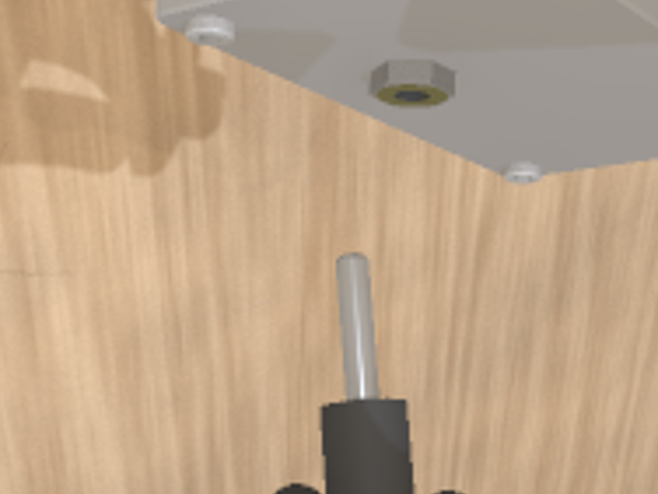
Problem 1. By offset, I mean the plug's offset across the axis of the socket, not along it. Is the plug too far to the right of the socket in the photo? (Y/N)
N
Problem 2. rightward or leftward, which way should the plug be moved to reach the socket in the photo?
rightward
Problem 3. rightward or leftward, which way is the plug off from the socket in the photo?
leftward
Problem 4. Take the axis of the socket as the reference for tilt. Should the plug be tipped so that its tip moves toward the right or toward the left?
Its tip should move toward the right.
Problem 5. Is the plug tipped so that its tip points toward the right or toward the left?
Its tip points toward the left.
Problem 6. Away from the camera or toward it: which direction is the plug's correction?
Away from the camera.
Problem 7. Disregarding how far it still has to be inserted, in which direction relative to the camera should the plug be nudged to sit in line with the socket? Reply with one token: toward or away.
away
